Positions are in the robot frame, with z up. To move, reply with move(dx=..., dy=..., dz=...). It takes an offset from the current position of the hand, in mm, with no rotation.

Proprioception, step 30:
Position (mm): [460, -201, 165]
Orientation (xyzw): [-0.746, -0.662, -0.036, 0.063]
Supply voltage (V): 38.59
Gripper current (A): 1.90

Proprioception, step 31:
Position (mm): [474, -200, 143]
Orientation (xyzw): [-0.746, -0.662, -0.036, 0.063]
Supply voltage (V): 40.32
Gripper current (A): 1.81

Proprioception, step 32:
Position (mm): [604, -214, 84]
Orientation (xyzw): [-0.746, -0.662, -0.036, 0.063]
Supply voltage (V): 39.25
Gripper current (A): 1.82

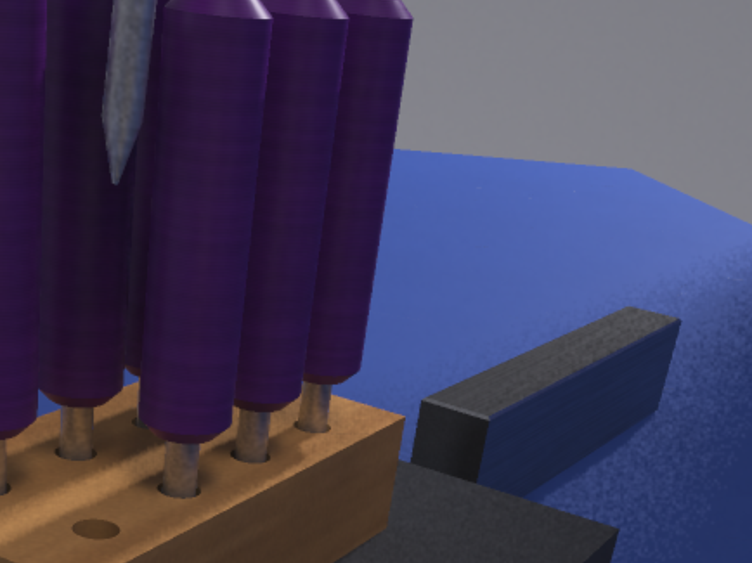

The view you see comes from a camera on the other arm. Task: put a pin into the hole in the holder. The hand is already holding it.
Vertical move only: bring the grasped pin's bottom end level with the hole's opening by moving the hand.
move(dx=0, dy=0, dz=-40)
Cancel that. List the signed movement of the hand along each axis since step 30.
[144, -13, -81]
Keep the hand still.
move(dx=0, dy=0, dz=0)
